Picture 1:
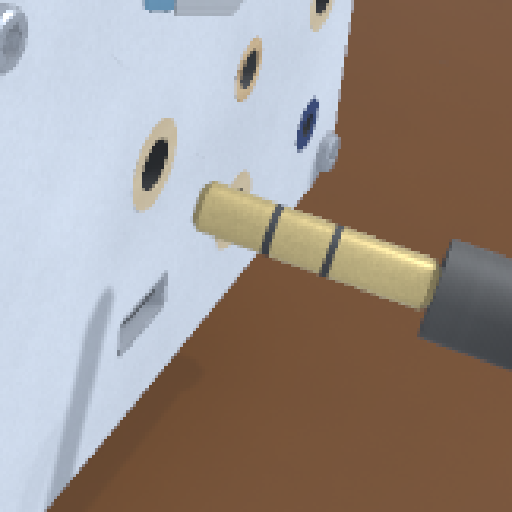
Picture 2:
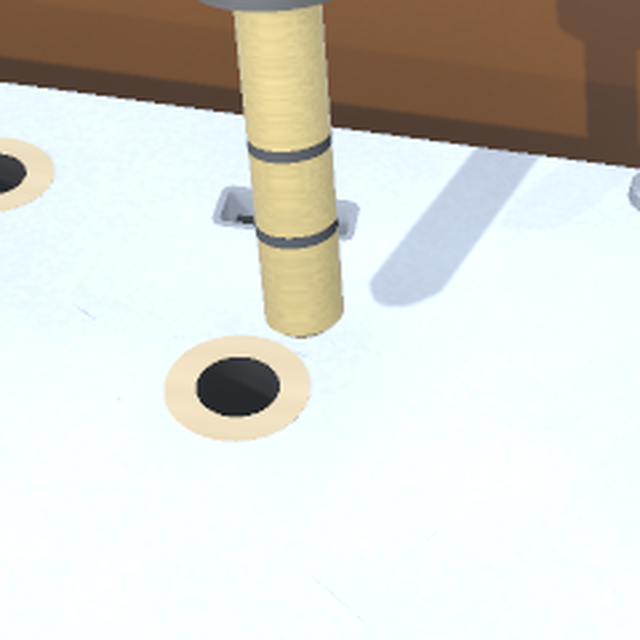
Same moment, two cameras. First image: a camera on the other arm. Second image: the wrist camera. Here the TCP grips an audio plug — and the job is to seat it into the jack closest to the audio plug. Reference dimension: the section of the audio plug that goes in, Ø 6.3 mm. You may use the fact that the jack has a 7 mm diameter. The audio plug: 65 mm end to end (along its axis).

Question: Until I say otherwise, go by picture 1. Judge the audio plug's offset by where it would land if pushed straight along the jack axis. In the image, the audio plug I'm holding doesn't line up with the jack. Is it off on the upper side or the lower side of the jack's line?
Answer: lower
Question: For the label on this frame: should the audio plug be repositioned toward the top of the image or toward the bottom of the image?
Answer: Top
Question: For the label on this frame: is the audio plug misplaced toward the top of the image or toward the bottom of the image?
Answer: Bottom
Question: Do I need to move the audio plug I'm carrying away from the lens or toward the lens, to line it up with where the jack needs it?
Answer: I need to move it away from the lens.
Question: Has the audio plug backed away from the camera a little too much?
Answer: No
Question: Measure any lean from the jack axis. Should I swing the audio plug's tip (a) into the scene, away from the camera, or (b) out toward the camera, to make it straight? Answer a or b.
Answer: a
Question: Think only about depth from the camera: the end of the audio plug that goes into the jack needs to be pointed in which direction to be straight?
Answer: Away from the camera
